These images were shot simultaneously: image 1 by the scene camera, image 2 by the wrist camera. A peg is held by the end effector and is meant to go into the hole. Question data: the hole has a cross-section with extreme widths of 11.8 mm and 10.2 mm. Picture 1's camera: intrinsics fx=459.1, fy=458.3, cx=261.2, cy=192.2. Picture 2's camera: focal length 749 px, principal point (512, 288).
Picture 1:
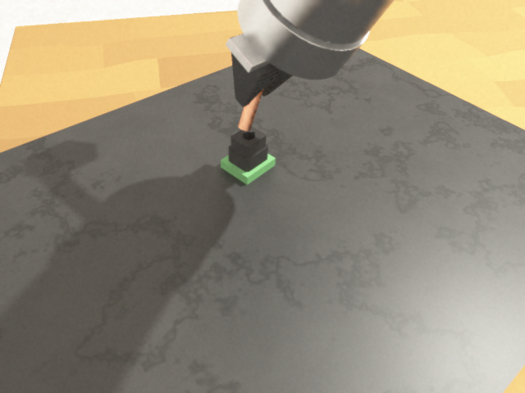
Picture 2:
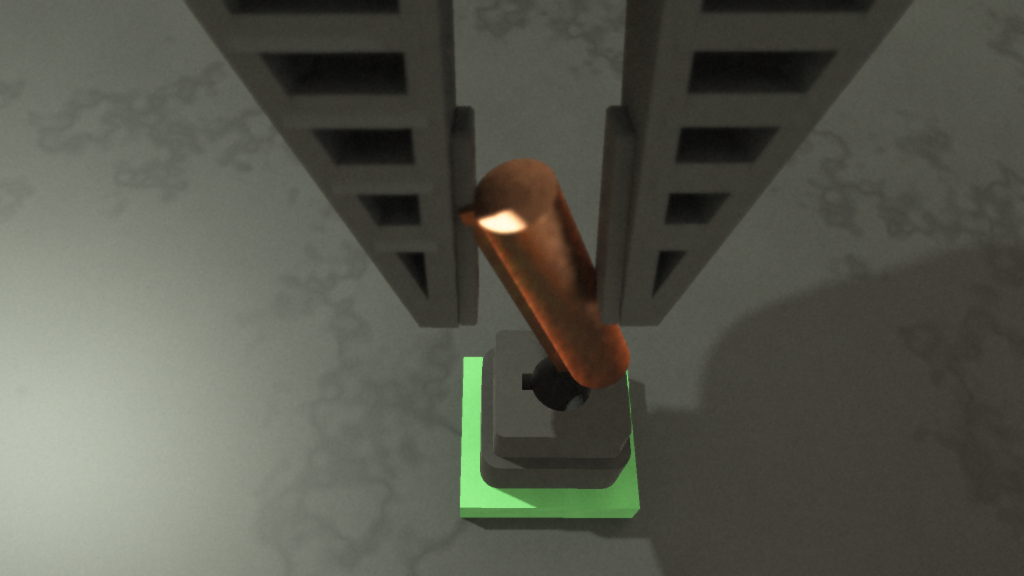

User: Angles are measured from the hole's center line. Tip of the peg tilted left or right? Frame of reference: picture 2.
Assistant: Right
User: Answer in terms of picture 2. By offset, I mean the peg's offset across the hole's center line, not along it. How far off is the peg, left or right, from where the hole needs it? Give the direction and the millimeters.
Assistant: 4.4 mm right
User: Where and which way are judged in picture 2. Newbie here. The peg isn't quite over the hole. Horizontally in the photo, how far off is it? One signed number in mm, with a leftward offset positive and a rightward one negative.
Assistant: -4.4 mm
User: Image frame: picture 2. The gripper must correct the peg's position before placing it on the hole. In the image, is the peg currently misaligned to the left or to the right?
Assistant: To the right
